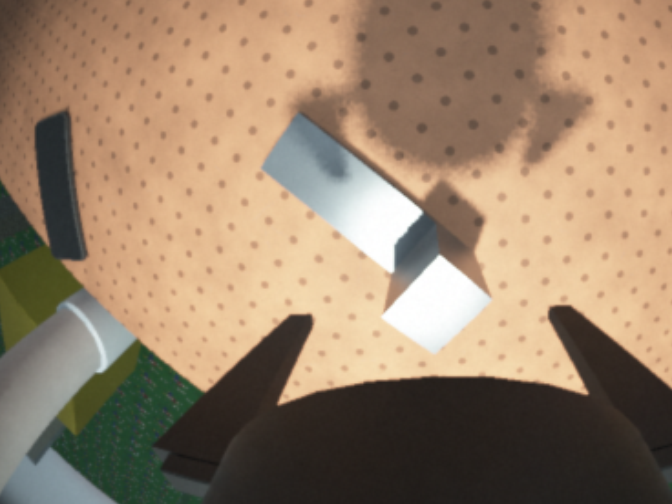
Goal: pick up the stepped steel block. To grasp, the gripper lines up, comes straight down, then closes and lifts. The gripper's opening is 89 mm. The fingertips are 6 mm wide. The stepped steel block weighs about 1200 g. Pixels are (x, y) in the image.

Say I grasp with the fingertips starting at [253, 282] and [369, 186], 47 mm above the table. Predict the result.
The fingers miss it, and close on air.
